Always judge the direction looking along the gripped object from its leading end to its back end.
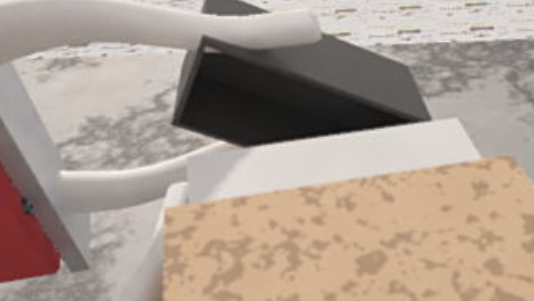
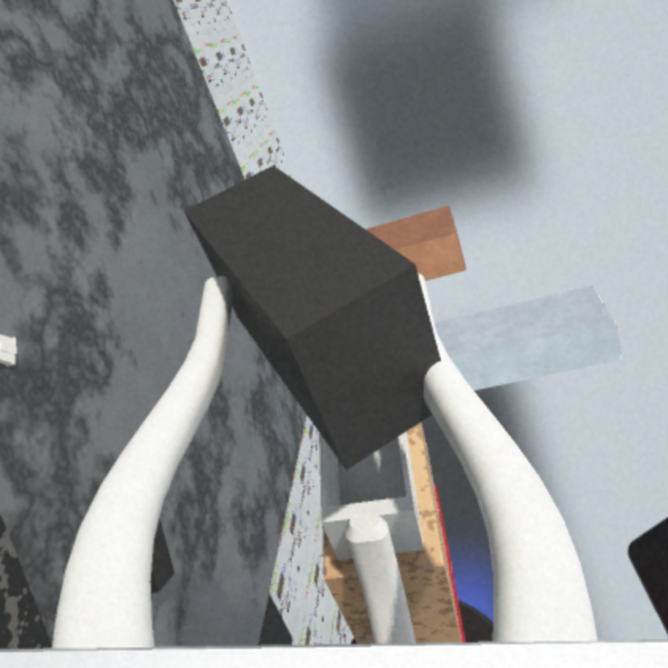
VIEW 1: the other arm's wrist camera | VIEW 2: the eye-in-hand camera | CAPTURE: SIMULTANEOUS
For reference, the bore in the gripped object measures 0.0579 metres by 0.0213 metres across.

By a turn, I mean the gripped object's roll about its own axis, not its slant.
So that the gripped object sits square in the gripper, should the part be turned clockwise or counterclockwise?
counterclockwise

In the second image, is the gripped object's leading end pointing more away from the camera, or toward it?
away

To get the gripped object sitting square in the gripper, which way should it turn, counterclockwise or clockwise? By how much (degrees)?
counterclockwise, 26°
